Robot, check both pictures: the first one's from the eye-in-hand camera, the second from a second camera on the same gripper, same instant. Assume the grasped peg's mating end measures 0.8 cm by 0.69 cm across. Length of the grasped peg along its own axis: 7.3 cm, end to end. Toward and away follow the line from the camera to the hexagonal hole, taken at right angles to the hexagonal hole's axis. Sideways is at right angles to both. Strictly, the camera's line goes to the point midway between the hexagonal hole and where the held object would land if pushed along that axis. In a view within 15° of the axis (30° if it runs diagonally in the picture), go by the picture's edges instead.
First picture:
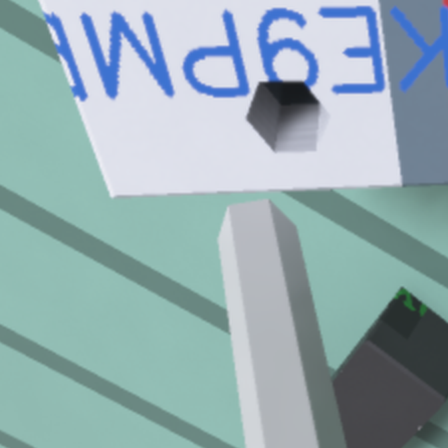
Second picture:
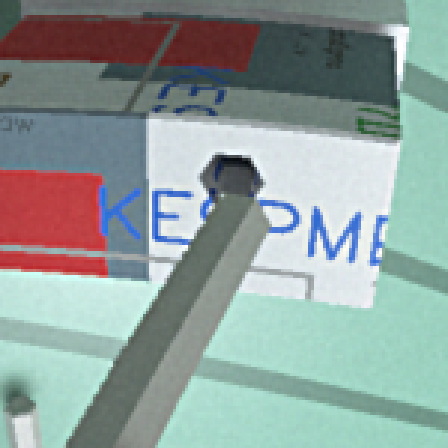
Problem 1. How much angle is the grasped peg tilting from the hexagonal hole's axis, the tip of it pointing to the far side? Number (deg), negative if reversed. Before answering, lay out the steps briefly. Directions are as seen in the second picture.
If it were straight, the grasped peg would be seen about 32° from end-on
It's seen about 35° from end-on
Its tail end leans 35 - 32 = 3° to the far side, so its tip points to the near side
Final answer: -3
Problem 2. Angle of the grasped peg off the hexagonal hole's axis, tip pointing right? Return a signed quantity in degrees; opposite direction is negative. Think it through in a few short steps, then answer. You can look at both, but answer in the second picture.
Tip at (240, 217)
30 mm back along its center line: (149, 374)
If it were straight, that would be at (200, 380)
The difference has a component of 51.3 px left
At about 10.55 px/mm, that's 51.3 / 10.55 = 4.9 mm
Its tail end leans asin(4.9 / 30) = 9° that way, so its tip points right
Final answer: +9
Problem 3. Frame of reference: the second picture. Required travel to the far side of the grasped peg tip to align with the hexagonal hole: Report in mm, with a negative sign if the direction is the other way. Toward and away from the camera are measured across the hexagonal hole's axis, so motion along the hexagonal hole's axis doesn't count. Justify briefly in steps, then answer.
The second picture: tip at (240, 217), hexagonal hole at (231, 180)
The first picture: tip at (257, 230), hexagonal hole at (288, 117)
Let g be the gap along the axis, d the offset away from the second picture's camera, and s the offset to the right in the second picture
s ≈ 2.4 mm
In the second picture it looks 4.0 mm out along the axis: 0.49 g + 0.87 d - 0.02 s = 4.0
In the first picture it looks 11.4 mm out along the axis: 0.45 g - 0.89 d + 0.11 s = 11.4
Solving: g = 16.1 mm, d = -4.4 mm
Final answer: +4.4
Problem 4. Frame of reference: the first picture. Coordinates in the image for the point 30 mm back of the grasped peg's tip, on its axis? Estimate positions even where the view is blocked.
(290, 413)
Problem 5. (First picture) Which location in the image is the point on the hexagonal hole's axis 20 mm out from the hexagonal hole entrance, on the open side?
(277, 214)
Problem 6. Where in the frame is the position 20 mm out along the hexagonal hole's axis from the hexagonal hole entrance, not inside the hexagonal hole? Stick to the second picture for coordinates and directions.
(209, 259)
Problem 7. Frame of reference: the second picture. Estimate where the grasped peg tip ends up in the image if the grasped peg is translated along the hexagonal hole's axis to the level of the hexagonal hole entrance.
(255, 158)
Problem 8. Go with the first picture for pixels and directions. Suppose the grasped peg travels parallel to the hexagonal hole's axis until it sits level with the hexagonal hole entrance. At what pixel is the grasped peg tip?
(267, 152)
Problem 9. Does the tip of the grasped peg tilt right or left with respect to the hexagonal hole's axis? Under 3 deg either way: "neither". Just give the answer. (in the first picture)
left
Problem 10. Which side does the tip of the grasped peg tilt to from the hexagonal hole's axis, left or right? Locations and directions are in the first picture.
left
